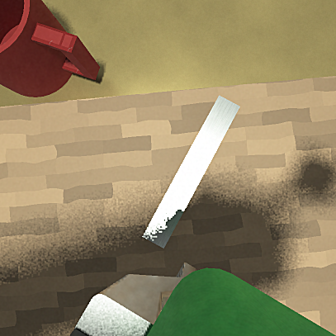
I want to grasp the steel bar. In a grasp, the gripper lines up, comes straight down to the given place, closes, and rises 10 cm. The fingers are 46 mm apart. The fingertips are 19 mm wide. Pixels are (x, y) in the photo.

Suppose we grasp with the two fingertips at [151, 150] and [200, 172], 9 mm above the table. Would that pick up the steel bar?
No
